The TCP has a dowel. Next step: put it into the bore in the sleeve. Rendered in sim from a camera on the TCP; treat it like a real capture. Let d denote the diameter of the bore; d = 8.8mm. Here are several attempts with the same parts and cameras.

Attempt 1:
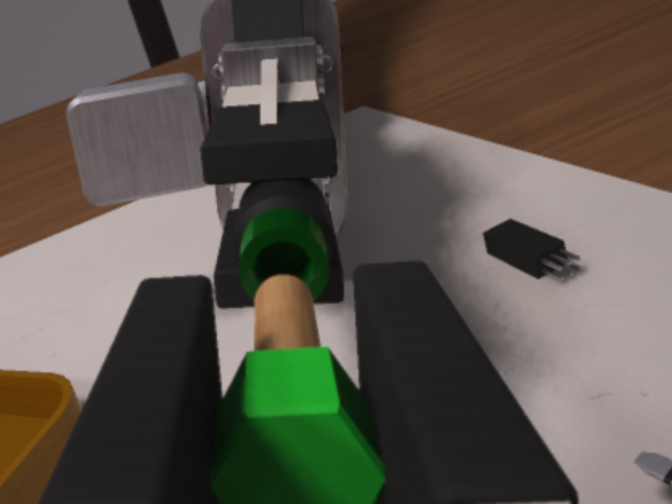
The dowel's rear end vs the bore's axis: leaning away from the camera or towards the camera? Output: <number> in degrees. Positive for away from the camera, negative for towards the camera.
-4
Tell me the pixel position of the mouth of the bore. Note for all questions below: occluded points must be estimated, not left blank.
(283, 270)
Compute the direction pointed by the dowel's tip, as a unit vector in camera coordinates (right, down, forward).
[0.04, -0.18, 0.98]

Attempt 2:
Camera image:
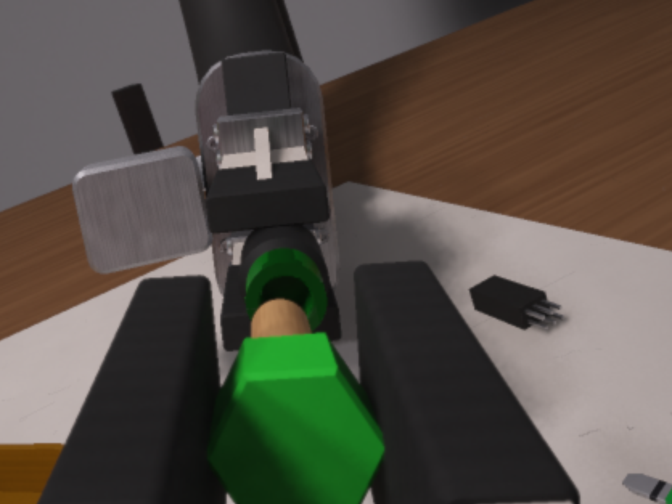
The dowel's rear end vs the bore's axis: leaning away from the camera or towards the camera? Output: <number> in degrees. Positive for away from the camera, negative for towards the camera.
-6
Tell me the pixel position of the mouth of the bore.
(286, 301)
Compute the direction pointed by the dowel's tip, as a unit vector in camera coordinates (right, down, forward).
[0.03, 0.00, 1.00]

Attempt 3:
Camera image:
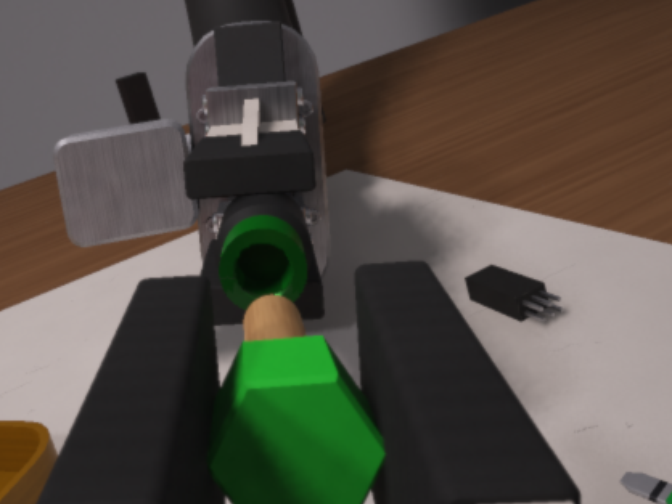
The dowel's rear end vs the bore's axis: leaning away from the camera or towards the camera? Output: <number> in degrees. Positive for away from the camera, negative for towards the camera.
-5
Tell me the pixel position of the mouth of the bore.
(263, 271)
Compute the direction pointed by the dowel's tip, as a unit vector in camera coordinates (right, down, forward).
[0.00, -0.04, 1.00]
